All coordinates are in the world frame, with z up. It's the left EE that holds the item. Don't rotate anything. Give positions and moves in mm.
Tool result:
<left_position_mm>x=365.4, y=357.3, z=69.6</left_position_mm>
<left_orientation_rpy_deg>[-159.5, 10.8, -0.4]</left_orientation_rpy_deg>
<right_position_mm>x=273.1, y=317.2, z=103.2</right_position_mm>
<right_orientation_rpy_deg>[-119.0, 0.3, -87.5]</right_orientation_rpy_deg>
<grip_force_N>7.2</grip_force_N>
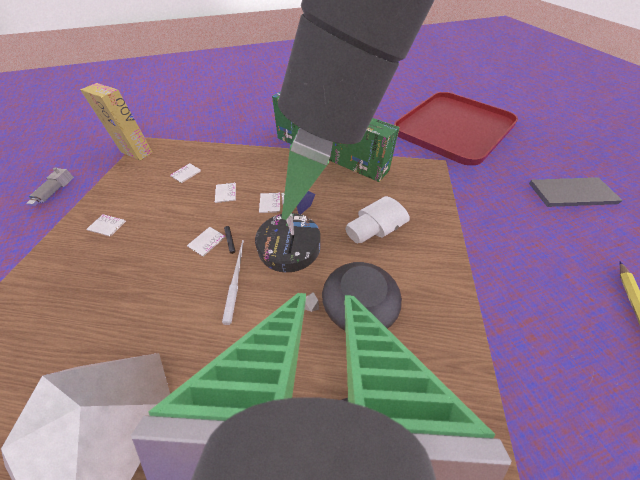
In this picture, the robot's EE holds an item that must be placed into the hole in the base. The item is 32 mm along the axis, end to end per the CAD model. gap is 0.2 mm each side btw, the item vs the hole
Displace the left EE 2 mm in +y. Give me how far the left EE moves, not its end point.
x=0.0, y=2.0, z=0.0
